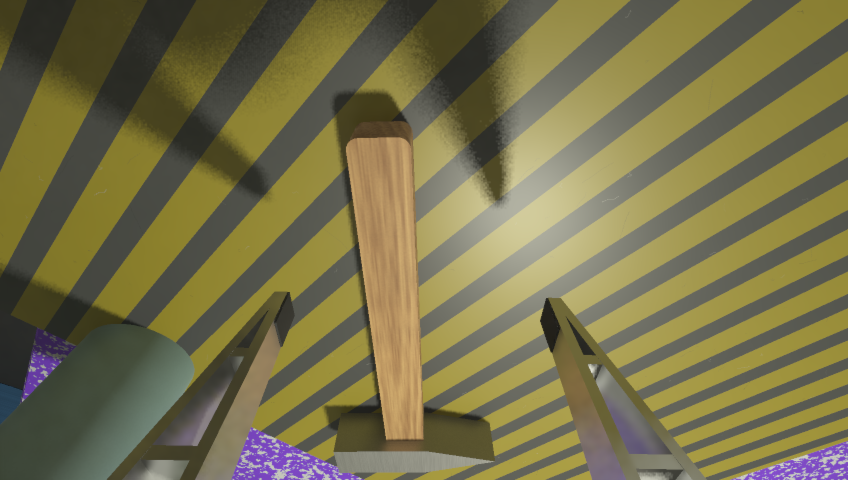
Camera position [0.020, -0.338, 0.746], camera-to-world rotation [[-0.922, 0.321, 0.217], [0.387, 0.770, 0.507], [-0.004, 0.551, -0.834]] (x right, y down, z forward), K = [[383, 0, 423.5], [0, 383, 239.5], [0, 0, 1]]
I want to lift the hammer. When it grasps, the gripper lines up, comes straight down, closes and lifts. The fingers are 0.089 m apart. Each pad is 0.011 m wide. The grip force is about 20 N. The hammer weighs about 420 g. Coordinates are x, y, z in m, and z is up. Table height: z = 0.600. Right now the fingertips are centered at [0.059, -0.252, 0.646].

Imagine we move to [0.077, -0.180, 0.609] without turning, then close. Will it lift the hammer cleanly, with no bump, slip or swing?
No.

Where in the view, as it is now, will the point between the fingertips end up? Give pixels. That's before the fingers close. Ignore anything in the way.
[441, 359]

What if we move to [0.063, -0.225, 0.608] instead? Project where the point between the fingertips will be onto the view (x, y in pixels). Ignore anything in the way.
[433, 292]

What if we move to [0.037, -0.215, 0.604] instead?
[492, 285]

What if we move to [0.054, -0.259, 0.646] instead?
[422, 290]
